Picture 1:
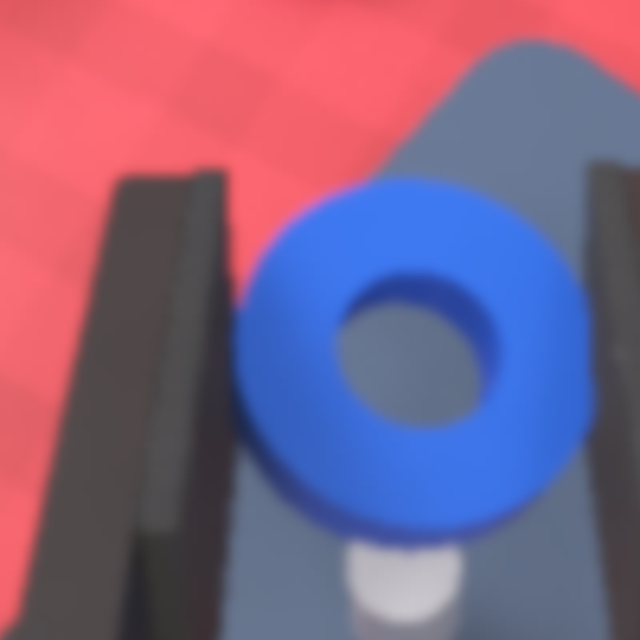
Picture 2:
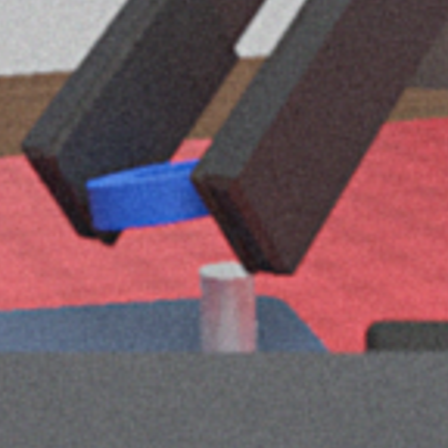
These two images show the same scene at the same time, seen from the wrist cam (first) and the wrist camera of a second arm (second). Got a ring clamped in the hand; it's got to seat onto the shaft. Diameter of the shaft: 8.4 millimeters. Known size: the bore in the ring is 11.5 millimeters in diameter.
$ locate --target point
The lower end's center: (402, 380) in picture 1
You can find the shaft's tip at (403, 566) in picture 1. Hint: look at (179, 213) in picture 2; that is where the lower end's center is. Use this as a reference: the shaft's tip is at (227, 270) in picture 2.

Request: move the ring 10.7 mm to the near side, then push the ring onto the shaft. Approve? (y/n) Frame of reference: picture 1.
No. Swing the ring's rear end 11° left, pivoting on its lower end. Then make that move, and guide it straight on.

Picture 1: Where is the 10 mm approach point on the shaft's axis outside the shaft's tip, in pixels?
(402, 529)

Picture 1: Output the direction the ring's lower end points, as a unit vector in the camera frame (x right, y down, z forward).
[-0.21, 0.38, 0.90]

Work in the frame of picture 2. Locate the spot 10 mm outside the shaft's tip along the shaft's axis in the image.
(225, 205)

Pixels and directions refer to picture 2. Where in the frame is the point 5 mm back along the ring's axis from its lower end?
(173, 179)

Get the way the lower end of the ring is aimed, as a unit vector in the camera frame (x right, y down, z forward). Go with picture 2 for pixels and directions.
[0.17, 0.98, -0.01]

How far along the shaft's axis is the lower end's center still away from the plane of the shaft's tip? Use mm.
10.9 mm

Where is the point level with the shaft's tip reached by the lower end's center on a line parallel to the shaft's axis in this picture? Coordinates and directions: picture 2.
(181, 285)

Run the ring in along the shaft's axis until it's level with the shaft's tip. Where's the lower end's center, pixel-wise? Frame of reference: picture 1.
(403, 429)

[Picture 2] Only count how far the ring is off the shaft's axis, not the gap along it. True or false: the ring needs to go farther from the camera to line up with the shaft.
True

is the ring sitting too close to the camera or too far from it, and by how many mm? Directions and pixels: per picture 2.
too close to the camera, 8.2 mm
